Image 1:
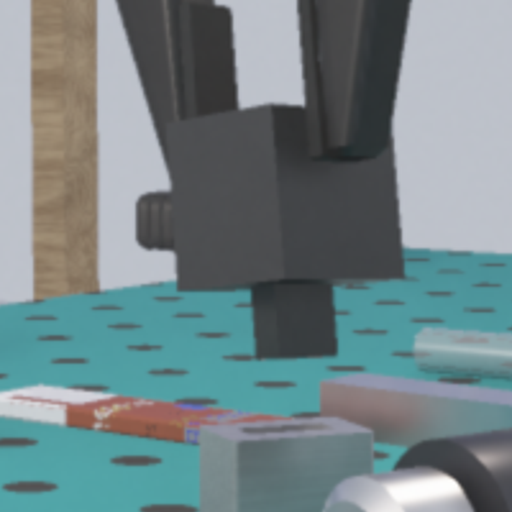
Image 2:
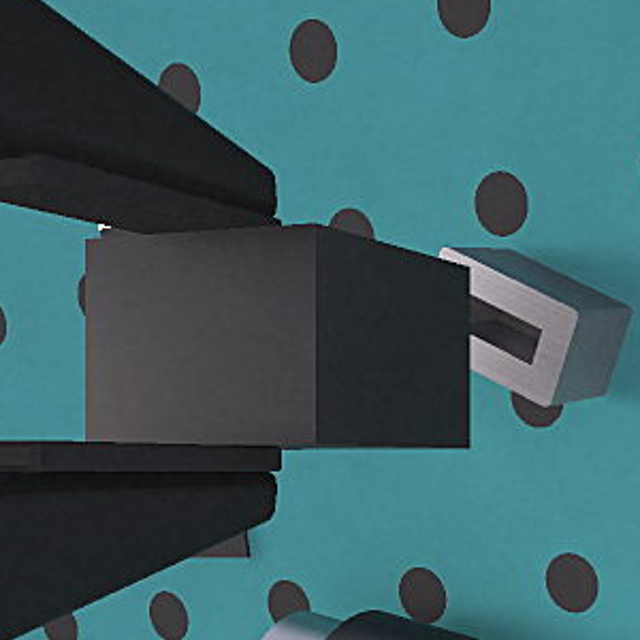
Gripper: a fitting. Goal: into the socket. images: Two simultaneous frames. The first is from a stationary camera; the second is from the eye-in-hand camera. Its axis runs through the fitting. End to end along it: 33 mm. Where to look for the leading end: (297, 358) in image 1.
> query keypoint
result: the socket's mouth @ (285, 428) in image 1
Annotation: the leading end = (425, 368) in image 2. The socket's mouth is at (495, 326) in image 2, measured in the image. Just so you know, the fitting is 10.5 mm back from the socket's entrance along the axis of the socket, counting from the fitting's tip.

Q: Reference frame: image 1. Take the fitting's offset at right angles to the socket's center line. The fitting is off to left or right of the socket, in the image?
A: Right
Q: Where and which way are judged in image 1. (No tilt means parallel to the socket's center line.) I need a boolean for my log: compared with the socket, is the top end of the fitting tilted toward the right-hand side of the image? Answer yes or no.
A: no
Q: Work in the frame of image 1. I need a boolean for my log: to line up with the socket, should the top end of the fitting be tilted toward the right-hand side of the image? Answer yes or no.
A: yes
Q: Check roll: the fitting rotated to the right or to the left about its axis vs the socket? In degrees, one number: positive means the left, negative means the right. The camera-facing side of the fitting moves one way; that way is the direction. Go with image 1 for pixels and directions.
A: -25.5
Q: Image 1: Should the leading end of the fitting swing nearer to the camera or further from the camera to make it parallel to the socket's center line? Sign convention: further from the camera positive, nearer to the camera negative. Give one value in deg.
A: 9.4
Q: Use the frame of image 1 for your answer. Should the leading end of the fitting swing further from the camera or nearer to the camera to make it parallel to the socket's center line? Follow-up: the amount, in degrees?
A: further, 9.4°
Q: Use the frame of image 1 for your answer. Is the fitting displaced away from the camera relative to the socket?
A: No
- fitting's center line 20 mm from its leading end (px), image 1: (286, 212)
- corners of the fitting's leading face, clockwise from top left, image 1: (257, 360), (280, 358), (336, 356), (314, 358)
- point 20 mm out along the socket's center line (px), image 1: (284, 285)
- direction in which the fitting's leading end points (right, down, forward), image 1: [0.06, 0.99, -0.14]
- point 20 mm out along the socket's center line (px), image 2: (379, 335)
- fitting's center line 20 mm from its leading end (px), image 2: (302, 352)
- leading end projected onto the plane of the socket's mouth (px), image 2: (481, 361)
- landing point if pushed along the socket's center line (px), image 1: (298, 434)
